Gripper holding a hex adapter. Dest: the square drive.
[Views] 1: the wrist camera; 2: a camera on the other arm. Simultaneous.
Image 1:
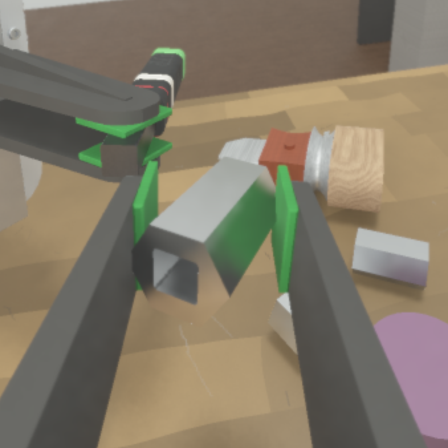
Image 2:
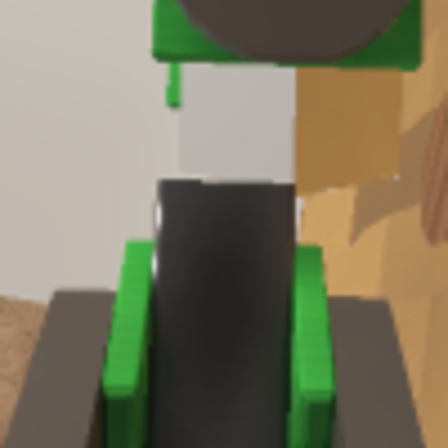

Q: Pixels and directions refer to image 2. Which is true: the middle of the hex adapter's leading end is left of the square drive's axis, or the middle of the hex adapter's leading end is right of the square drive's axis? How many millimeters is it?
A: 5 mm right
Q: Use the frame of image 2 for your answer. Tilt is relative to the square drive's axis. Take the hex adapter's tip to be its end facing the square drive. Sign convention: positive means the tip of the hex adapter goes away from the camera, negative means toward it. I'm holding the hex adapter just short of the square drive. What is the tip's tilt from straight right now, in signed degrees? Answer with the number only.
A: 25
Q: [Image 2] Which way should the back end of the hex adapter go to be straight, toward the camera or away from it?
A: Away from the camera, by 25°.
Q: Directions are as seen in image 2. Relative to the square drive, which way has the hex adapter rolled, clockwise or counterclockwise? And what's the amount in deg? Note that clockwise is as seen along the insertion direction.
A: 0 degrees
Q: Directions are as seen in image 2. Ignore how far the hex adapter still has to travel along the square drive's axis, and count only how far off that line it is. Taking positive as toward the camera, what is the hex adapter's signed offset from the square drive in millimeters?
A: -33 mm
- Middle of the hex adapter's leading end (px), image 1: [243, 195]
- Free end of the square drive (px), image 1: [119, 161]
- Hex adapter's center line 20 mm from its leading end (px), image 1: [207, 238]
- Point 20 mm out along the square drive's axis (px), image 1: [96, 204]
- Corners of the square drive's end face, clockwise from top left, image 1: [99, 144], [136, 145], [137, 177], [102, 176]
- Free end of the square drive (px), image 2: [226, 186]
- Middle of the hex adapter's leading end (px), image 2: [287, 154]
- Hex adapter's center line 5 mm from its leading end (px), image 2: [289, 104]
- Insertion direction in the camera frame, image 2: [-0.03, 0.98, -0.17]
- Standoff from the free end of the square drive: 5 mm
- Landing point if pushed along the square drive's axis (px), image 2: [285, 212]
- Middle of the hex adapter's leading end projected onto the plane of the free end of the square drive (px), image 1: [242, 184]
